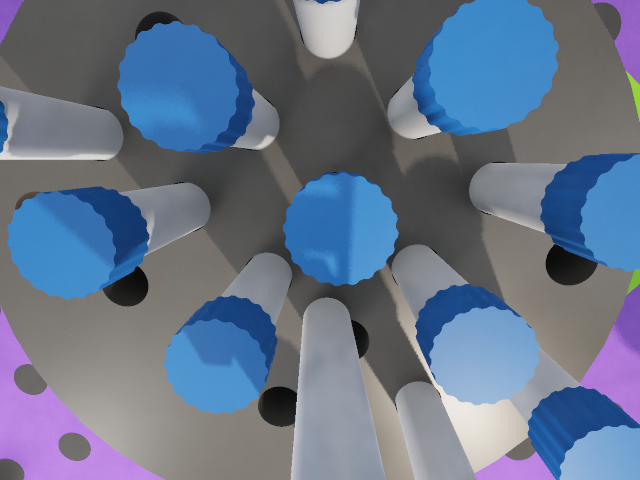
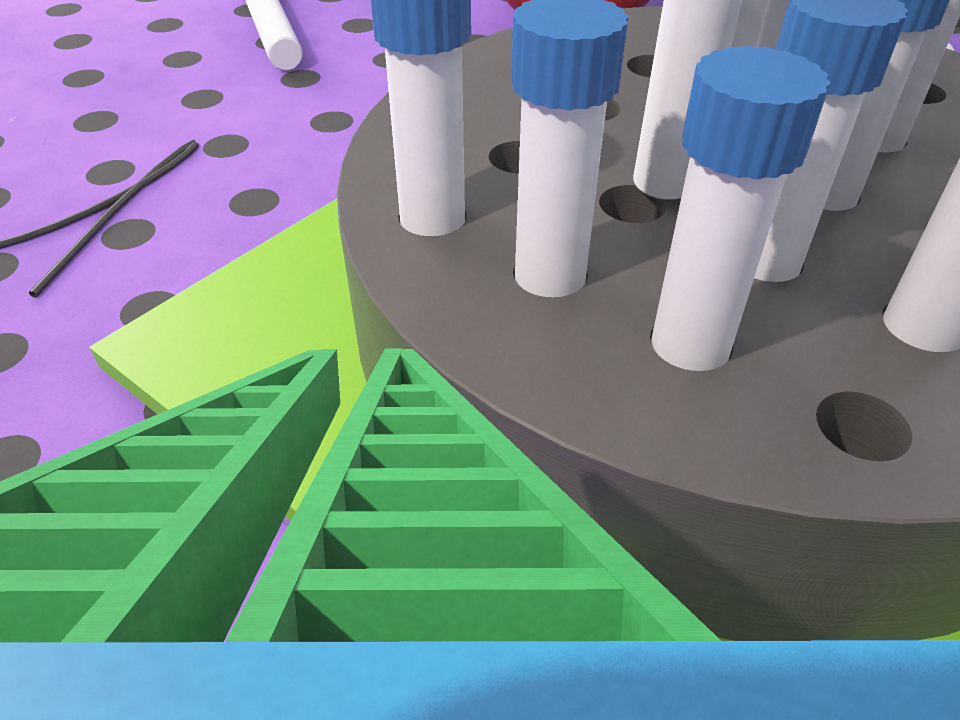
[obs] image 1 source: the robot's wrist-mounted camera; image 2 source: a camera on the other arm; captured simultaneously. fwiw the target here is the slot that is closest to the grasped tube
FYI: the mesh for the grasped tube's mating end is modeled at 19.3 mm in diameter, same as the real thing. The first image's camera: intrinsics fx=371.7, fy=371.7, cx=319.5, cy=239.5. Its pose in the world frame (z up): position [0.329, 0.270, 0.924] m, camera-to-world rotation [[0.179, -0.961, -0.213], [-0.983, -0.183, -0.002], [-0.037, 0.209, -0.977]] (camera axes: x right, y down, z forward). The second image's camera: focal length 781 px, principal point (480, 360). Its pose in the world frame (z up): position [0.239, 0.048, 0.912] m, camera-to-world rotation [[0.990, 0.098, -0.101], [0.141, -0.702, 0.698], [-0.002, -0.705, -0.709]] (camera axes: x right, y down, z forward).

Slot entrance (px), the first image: (345, 341)
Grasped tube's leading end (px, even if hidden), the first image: (326, 318)
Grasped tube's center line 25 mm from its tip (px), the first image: (328, 348)
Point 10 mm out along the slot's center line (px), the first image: (346, 353)
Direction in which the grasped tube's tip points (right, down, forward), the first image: [-0.01, -0.21, 0.98]
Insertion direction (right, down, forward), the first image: [0.04, -0.21, 0.98]
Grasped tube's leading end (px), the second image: (664, 182)
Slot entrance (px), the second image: (632, 203)
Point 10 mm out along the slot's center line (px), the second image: (637, 174)
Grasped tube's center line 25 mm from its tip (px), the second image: (679, 109)
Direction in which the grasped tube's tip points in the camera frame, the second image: [0.00, 0.67, 0.74]
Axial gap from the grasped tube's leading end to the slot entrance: 1.9 mm
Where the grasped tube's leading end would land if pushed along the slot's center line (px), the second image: (663, 188)
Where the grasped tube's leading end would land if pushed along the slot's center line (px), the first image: (326, 316)
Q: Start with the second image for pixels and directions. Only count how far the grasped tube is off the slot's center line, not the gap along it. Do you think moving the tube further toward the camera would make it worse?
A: No
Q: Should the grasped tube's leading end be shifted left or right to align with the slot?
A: Left
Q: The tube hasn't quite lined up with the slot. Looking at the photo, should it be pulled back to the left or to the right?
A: It should be pulled back to the left.
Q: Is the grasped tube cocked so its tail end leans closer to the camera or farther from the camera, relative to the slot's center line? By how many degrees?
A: 3° closer
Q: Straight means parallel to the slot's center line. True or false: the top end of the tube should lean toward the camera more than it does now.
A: False
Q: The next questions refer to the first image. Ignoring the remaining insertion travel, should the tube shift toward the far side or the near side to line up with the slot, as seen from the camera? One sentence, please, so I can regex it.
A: It should shift toward the far side.
